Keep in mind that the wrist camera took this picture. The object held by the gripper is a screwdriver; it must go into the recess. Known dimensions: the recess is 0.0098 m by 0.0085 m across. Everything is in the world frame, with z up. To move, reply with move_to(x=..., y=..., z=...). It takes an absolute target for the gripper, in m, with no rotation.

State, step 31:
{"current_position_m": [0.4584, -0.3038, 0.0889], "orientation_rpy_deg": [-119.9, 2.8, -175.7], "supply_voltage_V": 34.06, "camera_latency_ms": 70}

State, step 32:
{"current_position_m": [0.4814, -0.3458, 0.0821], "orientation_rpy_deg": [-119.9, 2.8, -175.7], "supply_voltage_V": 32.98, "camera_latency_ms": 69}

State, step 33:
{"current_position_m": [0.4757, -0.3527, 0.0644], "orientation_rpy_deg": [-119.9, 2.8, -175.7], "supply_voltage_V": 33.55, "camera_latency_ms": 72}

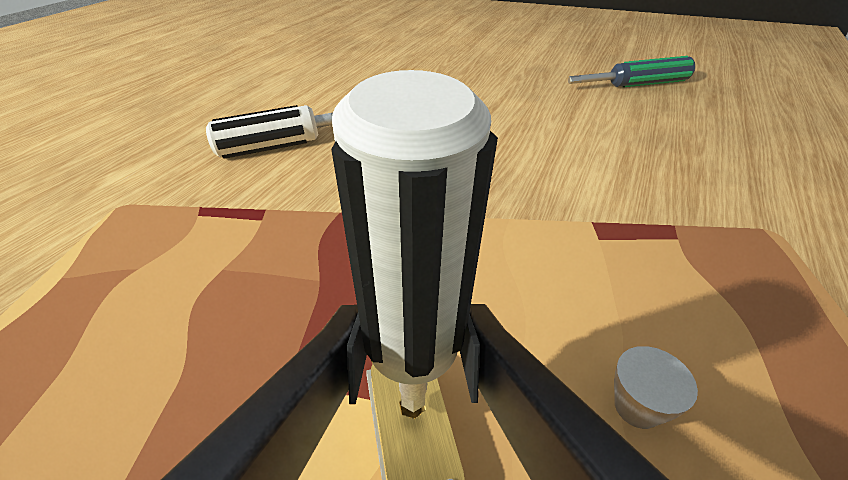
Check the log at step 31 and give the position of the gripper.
[0.4584, -0.3038, 0.0889]
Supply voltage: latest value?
33.55 V
